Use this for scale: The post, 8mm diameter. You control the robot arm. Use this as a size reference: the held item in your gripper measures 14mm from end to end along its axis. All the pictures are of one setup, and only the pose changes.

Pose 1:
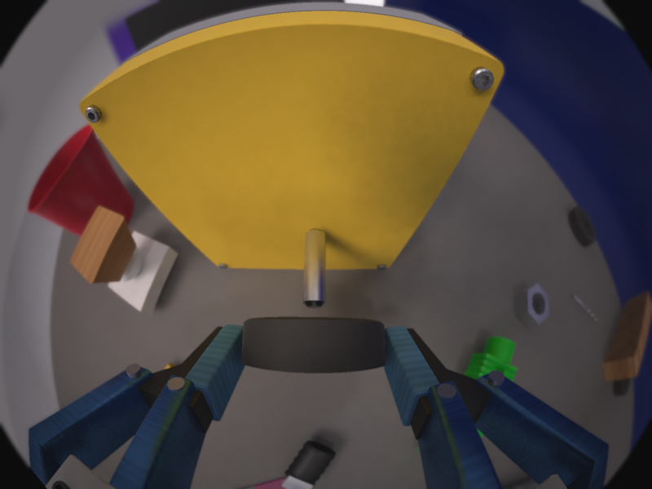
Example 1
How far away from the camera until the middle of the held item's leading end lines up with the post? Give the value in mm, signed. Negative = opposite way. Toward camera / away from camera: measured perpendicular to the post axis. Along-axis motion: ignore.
0.0

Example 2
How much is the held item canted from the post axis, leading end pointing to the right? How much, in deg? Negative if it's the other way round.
0

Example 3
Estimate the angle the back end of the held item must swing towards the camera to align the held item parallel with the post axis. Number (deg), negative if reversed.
0
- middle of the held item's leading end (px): [313, 325]
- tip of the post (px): [314, 307]
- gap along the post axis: 6.6 mm

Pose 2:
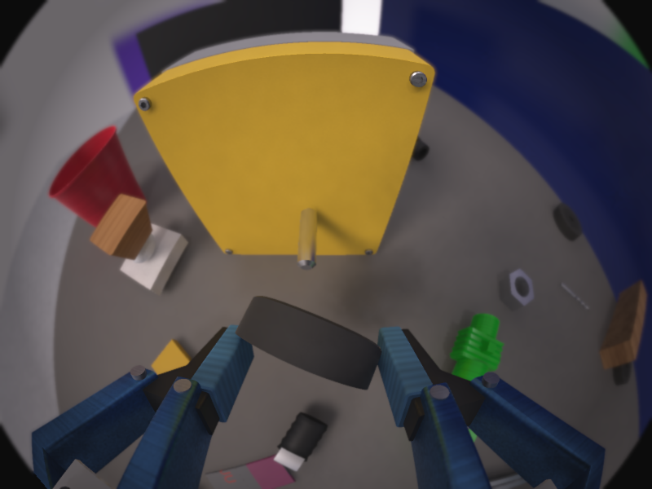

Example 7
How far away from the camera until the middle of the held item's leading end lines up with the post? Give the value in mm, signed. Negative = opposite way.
8.0

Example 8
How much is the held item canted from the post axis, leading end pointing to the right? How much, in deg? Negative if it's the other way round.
22

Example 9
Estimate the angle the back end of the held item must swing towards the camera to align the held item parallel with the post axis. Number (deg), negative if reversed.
3
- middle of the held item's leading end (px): [316, 327]
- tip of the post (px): [306, 267]
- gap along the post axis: 26.3 mm

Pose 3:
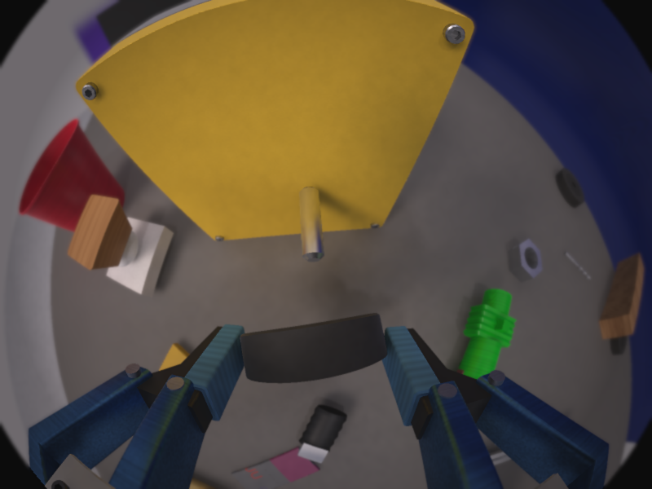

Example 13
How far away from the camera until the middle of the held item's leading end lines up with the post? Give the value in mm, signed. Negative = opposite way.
-0.8

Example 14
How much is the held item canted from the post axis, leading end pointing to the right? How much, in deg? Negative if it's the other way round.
-5

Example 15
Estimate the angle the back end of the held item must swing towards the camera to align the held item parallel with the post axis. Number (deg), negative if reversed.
-1
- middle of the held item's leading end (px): [309, 326]
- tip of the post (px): [313, 260]
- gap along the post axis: 23.2 mm

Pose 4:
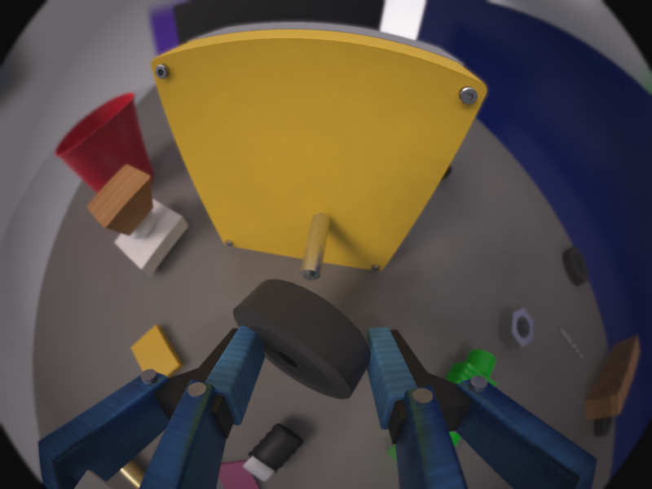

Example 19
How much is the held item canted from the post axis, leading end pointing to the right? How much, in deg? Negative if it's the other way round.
26

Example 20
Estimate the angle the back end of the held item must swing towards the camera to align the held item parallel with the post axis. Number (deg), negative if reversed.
-15
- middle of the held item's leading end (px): [310, 329]
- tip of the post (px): [309, 278]
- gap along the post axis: 19.5 mm

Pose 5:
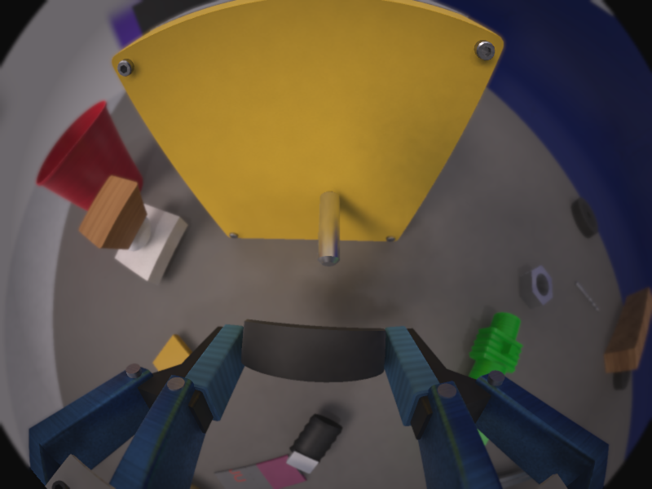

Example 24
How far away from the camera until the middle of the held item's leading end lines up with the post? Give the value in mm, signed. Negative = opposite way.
-2.6

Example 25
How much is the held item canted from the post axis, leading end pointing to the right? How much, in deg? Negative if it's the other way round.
2

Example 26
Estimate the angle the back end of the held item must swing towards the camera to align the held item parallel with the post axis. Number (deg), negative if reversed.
3
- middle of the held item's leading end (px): [315, 326]
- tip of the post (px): [328, 264]
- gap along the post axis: 21.5 mm

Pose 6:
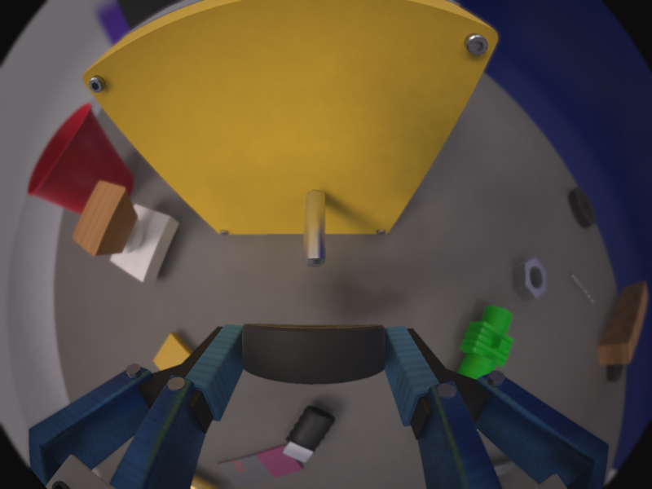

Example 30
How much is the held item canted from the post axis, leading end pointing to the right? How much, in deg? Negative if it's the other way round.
0

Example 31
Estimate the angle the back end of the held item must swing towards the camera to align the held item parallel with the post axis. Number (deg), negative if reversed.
0
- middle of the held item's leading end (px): [313, 326]
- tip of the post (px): [314, 265]
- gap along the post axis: 21.2 mm

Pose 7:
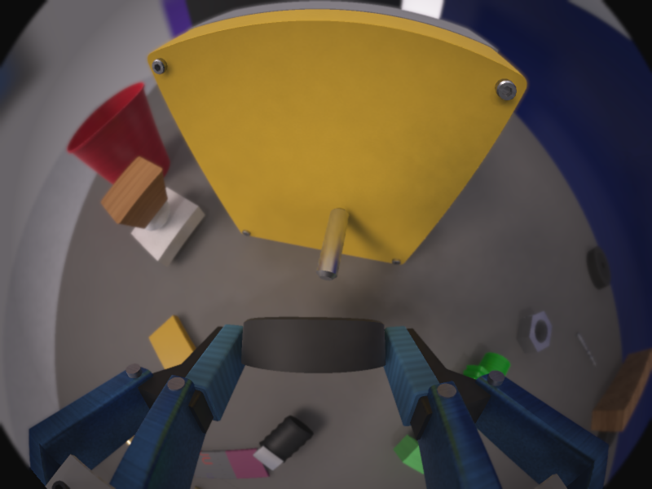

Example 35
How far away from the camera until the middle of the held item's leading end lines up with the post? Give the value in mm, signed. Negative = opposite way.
1.5

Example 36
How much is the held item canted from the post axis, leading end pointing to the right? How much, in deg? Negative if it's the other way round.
-12

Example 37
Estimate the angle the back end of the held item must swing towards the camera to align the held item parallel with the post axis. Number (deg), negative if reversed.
-1
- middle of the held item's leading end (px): [313, 325]
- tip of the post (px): [325, 278]
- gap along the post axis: 18.0 mm

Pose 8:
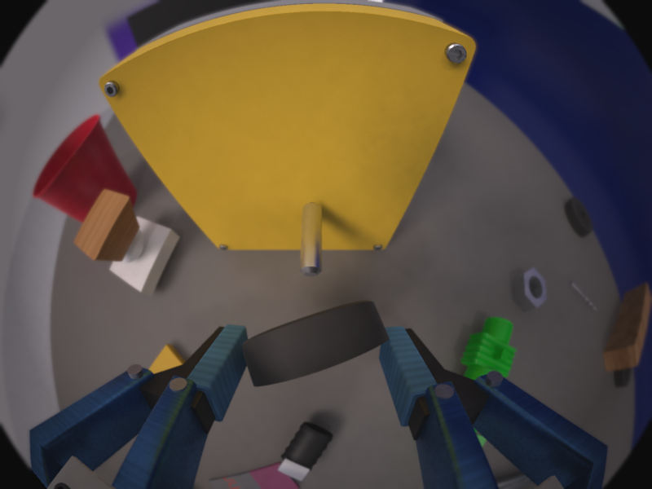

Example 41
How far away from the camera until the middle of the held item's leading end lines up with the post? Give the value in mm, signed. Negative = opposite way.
-1.4

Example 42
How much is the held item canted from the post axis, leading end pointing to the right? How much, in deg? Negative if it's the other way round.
-20

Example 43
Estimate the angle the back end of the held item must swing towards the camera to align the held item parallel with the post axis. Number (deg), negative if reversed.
-2
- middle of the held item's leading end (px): [308, 326]
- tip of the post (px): [310, 274]
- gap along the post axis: 18.6 mm
